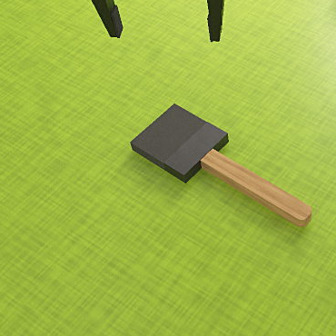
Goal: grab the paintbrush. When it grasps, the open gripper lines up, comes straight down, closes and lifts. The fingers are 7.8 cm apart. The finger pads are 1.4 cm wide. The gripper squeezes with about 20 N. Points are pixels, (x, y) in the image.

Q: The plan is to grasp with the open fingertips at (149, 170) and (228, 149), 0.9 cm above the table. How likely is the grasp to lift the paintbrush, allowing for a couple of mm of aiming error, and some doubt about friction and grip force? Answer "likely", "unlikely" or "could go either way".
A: could go either way
